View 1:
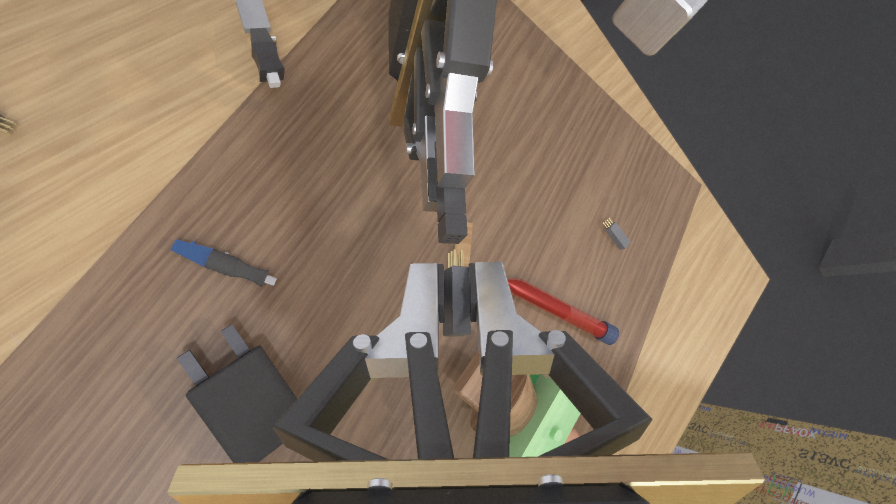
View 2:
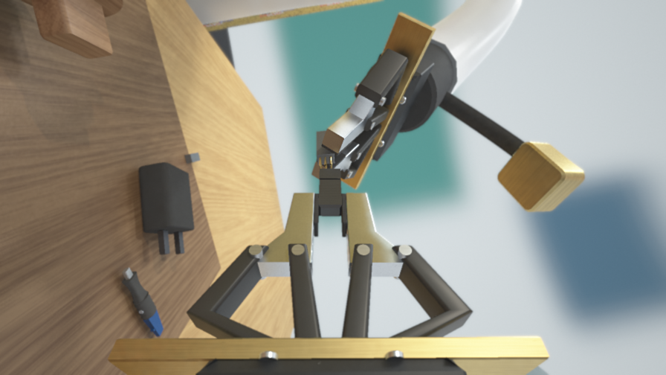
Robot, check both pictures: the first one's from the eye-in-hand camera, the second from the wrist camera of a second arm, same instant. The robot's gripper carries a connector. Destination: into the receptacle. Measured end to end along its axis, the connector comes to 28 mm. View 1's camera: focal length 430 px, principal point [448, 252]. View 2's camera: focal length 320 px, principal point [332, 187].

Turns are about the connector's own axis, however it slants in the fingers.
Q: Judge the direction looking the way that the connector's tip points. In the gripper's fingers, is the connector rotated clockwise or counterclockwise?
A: clockwise
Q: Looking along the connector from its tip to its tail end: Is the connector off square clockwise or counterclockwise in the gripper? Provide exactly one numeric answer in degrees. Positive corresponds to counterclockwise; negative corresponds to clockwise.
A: 23
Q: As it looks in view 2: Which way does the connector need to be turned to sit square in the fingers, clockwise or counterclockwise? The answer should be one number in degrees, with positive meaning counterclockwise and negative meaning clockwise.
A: -23
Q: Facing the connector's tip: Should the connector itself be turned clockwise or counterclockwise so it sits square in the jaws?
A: clockwise
